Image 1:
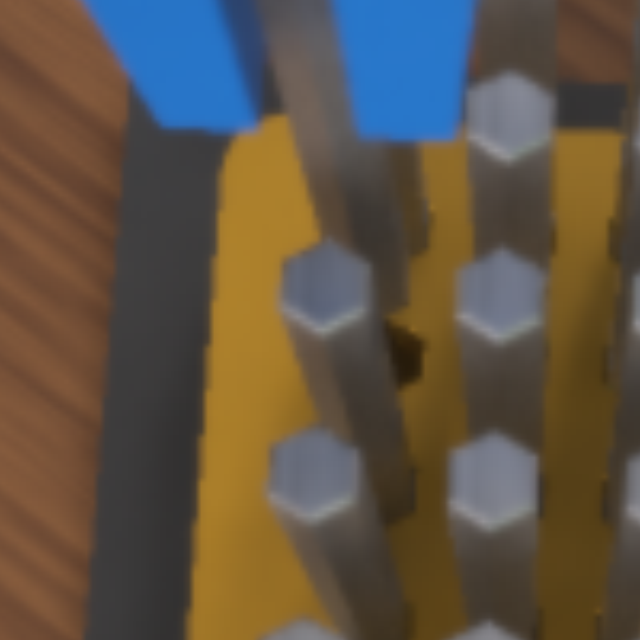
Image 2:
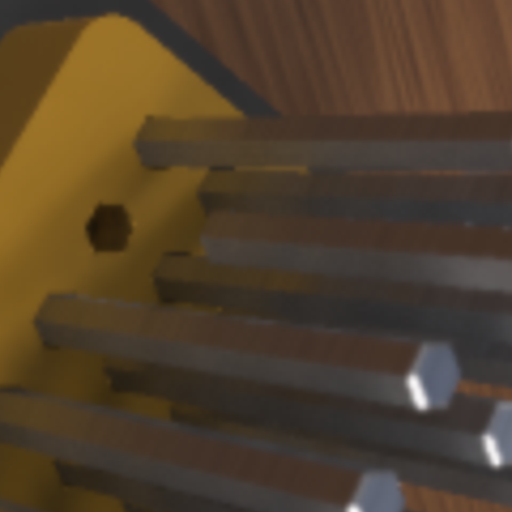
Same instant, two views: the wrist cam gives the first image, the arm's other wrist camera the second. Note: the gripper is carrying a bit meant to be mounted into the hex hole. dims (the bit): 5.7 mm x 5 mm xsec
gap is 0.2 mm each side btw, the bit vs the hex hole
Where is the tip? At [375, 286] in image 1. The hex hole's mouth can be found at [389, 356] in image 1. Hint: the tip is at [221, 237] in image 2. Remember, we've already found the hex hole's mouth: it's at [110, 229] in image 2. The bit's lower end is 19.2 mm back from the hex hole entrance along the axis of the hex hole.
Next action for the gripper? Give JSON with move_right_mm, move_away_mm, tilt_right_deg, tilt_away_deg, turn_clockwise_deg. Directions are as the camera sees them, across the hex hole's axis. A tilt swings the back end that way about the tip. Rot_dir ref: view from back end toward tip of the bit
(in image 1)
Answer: {"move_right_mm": 0.0, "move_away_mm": 0.0, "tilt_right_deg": 0, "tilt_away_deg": 0, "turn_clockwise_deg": 0}
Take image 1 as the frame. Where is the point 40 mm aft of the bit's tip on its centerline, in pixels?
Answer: [329, 78]
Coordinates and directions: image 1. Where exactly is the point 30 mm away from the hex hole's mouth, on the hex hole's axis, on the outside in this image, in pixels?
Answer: [364, 239]
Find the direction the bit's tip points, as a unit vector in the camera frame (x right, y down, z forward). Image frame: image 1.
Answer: [-0.10, 0.21, 0.97]
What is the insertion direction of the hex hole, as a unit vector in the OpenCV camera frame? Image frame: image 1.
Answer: [-0.10, 0.21, 0.97]
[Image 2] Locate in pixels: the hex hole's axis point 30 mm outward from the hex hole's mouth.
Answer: [292, 241]
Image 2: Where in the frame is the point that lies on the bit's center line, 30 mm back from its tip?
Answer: [440, 253]
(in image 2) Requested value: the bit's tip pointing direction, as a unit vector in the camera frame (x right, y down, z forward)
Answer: [-0.68, -0.01, 0.74]
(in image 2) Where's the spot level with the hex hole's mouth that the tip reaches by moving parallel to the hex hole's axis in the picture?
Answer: [110, 229]
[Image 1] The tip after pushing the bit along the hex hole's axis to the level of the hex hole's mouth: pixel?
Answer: [390, 357]
